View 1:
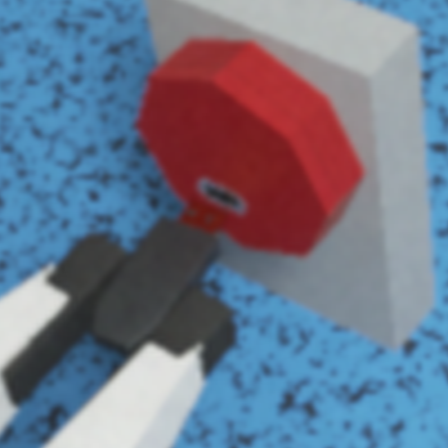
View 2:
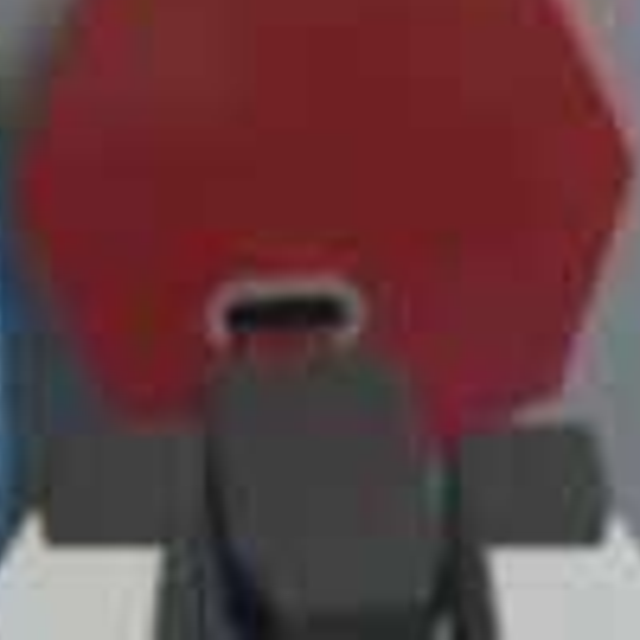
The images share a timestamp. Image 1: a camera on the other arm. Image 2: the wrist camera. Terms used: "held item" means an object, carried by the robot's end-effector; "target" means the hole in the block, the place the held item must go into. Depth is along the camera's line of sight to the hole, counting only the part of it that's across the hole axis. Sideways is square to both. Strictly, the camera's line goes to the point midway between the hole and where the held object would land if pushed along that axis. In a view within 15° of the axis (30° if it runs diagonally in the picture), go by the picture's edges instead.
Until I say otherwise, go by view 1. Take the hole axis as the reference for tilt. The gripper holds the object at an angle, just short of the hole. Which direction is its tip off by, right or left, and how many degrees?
Left, 6 degrees
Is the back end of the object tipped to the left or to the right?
right
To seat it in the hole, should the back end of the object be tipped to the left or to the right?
left
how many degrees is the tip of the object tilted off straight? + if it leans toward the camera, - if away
-4°
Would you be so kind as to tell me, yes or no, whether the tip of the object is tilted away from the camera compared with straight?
Yes
